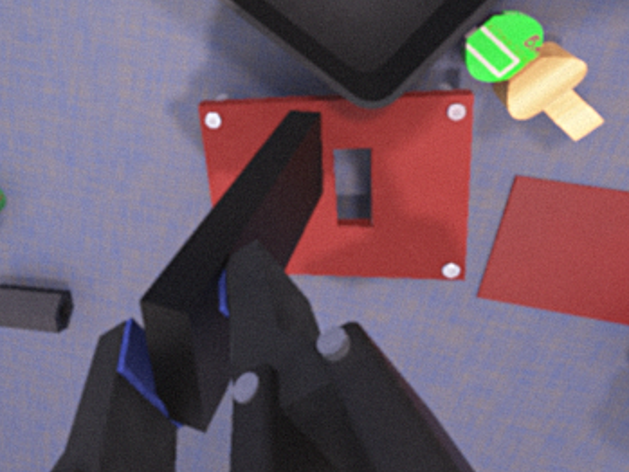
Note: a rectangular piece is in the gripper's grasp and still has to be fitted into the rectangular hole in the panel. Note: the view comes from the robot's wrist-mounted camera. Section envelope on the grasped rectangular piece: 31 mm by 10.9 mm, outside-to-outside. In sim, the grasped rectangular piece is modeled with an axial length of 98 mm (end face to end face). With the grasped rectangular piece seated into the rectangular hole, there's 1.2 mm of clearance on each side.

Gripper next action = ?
Swing the rectangular piece's back end 14 degrees right, pivoting on its tip. Shift the rectangular piece 16 mm right and 20 mm farther from the camera. Then slide it straight in.

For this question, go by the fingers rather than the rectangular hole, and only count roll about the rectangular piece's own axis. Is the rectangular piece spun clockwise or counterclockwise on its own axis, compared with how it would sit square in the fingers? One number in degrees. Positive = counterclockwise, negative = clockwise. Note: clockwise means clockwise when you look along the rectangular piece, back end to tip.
-34

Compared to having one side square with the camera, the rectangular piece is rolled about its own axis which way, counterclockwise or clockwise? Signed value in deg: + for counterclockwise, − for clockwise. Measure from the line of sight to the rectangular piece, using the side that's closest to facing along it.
29
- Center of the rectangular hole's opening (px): (353, 189)
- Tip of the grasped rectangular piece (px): (307, 151)
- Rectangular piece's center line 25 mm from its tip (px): (285, 186)
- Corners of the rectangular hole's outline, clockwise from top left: (333, 149), (371, 149), (372, 227), (337, 227)
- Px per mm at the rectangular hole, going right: 2.8
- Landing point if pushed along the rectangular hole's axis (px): (307, 140)
